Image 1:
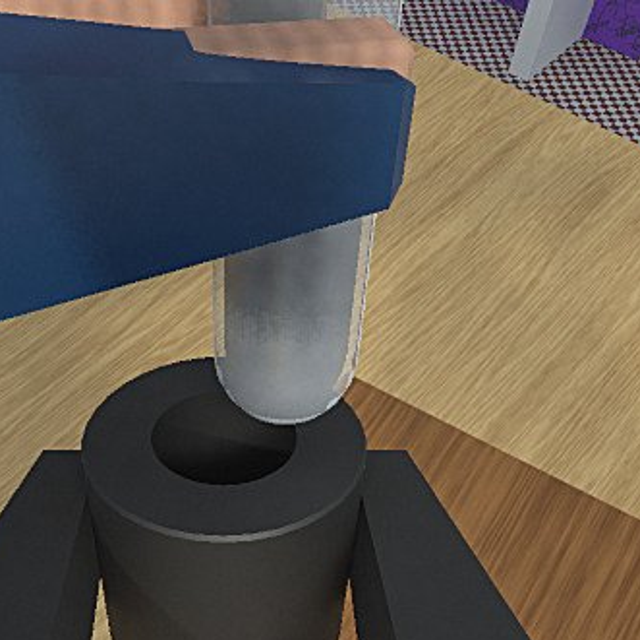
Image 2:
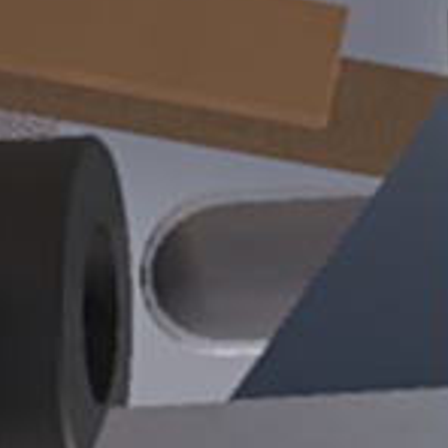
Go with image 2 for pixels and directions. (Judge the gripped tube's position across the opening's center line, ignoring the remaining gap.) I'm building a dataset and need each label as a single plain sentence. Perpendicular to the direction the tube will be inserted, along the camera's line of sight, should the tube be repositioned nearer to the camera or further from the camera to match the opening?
It should be repositioned nearer to the camera.

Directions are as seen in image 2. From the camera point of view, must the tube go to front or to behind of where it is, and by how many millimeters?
To front, 5.3 mm

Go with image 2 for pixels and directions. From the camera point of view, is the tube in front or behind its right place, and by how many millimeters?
Behind, 5.3 mm

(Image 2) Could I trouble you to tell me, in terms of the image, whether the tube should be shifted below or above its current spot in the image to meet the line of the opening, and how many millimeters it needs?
Below, 2.7 mm

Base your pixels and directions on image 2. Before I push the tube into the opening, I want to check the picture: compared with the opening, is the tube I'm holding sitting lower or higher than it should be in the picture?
higher

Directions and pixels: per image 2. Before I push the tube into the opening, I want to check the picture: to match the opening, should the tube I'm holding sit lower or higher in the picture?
lower
